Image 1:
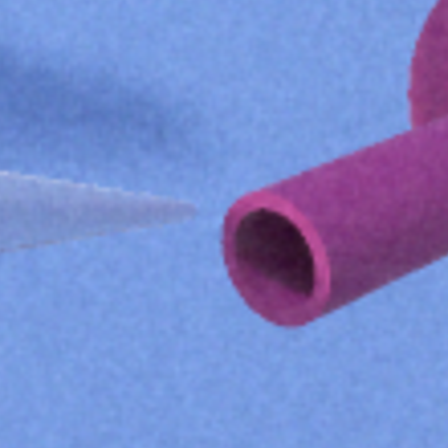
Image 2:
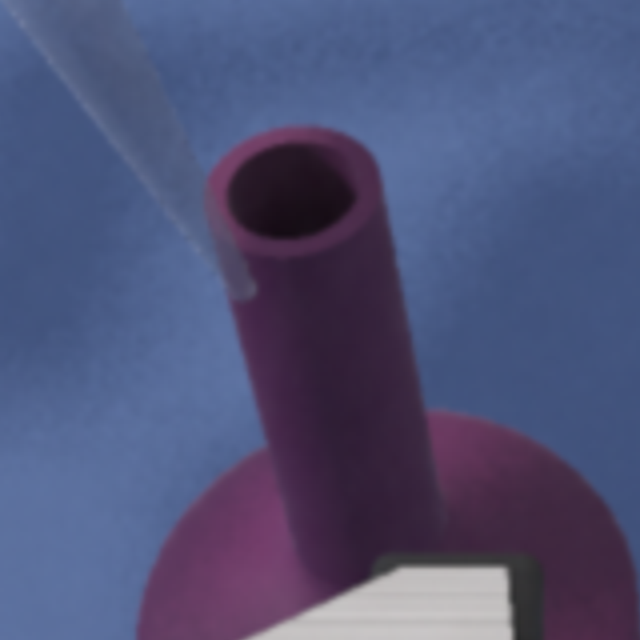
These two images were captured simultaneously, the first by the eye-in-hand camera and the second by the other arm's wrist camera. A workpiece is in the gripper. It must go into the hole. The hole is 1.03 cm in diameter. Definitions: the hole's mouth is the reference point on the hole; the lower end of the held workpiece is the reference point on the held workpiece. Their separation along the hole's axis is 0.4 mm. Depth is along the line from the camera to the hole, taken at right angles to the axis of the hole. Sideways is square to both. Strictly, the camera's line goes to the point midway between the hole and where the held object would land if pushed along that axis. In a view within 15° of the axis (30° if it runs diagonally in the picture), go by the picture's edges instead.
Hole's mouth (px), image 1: (273, 259)
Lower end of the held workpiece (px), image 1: (190, 210)
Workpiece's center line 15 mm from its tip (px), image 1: (103, 211)
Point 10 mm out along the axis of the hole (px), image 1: (206, 289)
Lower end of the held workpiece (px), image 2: (244, 292)
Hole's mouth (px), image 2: (292, 190)
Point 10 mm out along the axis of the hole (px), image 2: (271, 97)
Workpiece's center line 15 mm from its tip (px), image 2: (152, 142)
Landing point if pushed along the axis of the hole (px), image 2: (245, 295)
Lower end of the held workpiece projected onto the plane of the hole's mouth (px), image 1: (193, 209)
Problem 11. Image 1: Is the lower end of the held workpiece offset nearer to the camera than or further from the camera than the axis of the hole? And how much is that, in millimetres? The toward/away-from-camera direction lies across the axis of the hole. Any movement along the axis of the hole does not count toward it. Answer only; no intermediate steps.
7.8 mm further
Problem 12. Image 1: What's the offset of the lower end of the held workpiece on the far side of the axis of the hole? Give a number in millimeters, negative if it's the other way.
+7.8
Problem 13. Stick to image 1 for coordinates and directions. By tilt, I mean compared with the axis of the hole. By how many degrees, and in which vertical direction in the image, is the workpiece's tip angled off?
11° down
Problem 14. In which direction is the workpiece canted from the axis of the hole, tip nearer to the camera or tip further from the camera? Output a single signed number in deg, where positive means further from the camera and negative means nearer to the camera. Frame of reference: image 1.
+15
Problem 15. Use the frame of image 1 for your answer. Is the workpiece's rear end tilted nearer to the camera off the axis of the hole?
Yes
